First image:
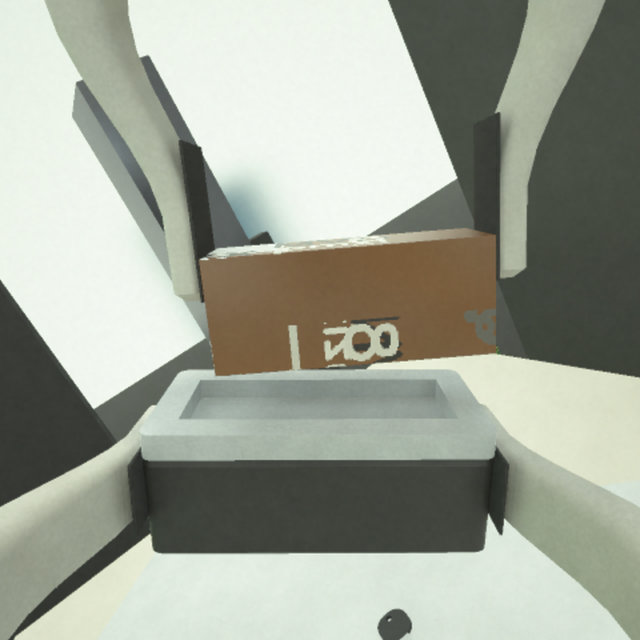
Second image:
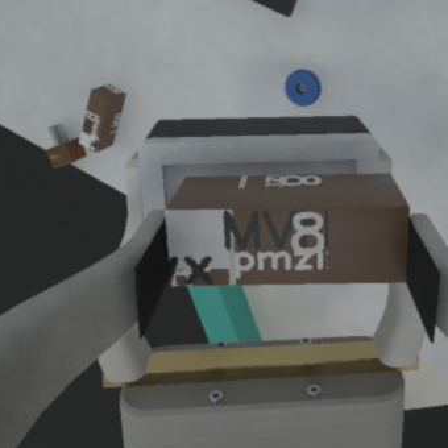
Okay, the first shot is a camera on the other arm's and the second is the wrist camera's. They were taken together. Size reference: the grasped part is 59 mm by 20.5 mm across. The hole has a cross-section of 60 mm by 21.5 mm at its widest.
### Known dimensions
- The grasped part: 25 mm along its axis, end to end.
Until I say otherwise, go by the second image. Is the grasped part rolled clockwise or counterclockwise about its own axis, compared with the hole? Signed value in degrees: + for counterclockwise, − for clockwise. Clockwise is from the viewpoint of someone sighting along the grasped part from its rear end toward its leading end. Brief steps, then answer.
Across its leading end, its midline runs from (187, 209) to (389, 206)
Matched to the hole, that would run from (187, 208) to (389, 207)
So it's rolled about 1° counterclockwise
=> 1
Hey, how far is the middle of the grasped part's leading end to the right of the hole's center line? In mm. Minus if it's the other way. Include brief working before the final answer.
Leading end at (288, 208), hole at (261, 194)
Gap along the axis ≈ 11.5 mm
Pushed straight in, it lands at (285, 192)
Its miss has a component of 24.3 px right
Scale that way ≈ 3.19 px/mm
Offset = 24.3 / 3.19 = 7.6 mm
=> 7.6
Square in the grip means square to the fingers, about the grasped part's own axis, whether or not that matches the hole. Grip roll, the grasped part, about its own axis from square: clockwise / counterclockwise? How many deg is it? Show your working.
Across its leading end, its midline runs from (187, 209) to (389, 206)
Square in the fingers, that would run from (187, 206) to (389, 209)
So it's rolled about 2° counterclockwise
=> 2 degrees counterclockwise
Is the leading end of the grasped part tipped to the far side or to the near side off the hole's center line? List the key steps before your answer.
If it were straight, the grasped part would be seen about 25° from end-on
It's seen about 23° from end-on
Its rear end leans 25 - 23 = 2° to the near side, so its leading end points to the far side
=> far side
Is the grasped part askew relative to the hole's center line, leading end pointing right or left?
right
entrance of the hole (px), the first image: (318, 397)
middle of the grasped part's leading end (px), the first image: (351, 350)
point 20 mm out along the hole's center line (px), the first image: (318, 315)
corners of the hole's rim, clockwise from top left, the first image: (200, 380), (436, 379), (458, 418), (178, 419)
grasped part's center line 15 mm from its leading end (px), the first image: (347, 286)
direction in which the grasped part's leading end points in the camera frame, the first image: [0.08, 0.97, 0.24]
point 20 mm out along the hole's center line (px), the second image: (263, 223)
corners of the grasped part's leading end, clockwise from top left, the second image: (185, 176), (390, 173), (388, 238), (190, 241)
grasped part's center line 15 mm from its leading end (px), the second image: (288, 230)
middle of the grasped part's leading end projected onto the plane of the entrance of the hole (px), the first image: (350, 396)
